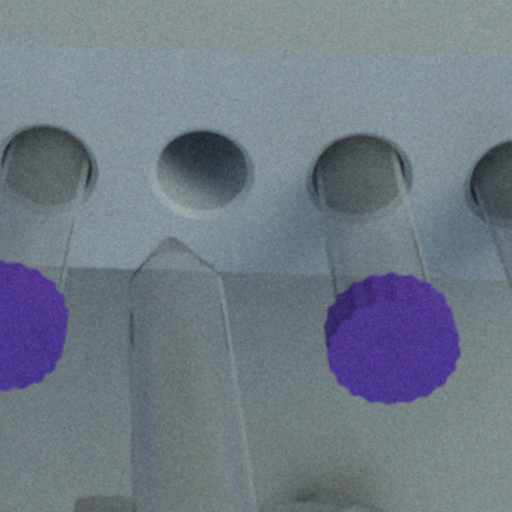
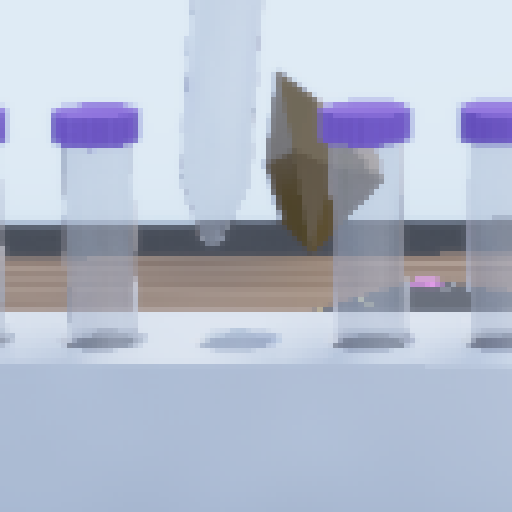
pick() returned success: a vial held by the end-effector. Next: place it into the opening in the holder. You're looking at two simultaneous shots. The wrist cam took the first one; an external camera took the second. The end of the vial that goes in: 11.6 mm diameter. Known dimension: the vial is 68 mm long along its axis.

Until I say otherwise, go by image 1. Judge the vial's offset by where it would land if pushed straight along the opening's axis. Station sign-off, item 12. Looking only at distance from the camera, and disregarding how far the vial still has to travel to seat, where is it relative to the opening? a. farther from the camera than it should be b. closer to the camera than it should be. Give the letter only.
a
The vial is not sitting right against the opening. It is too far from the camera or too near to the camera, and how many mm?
Too far from the camera, by 1.3 mm.
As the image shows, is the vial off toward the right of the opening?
No
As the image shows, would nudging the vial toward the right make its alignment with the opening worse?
No
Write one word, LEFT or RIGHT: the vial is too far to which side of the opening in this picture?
LEFT
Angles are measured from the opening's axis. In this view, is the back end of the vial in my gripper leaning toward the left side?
No
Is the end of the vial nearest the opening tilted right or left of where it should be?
left
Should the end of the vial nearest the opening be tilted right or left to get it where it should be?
right
